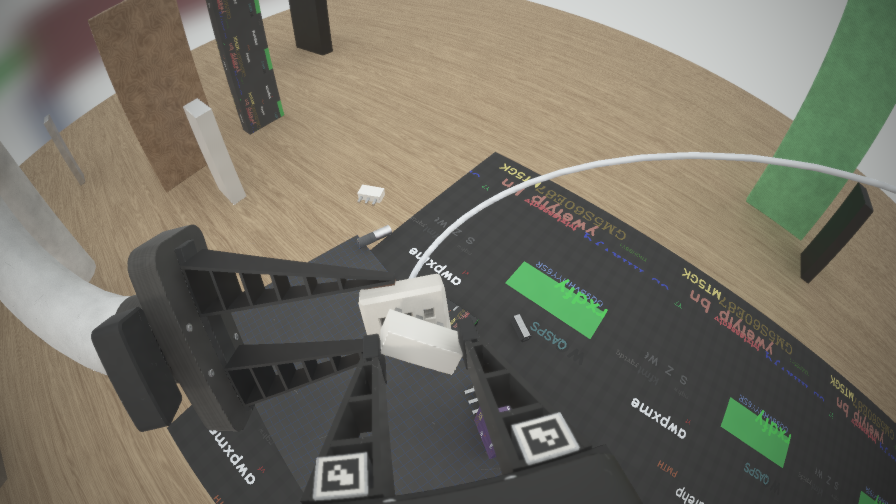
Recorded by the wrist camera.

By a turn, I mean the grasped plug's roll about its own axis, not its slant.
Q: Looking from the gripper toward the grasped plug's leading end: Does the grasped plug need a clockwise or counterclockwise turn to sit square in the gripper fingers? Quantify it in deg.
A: counterclockwise, 31°

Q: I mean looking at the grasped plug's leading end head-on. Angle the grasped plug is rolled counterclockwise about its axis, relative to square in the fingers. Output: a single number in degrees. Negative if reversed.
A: 31

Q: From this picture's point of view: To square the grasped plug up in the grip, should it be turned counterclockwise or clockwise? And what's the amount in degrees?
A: counterclockwise, 31°
